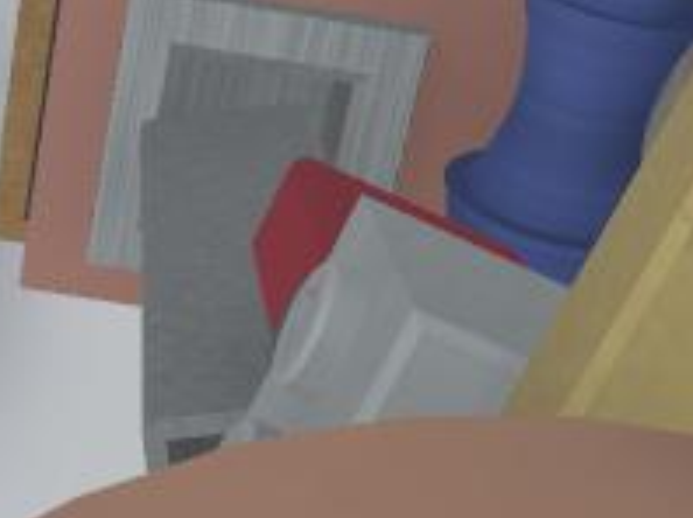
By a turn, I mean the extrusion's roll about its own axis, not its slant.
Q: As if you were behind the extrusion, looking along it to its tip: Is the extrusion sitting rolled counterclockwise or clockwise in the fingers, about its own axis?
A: Counterclockwise

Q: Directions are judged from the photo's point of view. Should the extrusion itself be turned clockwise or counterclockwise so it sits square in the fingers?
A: Clockwise

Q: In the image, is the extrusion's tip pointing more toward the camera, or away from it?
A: Away

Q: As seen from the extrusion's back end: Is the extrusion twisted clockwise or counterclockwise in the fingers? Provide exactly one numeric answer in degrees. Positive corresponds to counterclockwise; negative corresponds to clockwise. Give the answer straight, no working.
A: 31.7
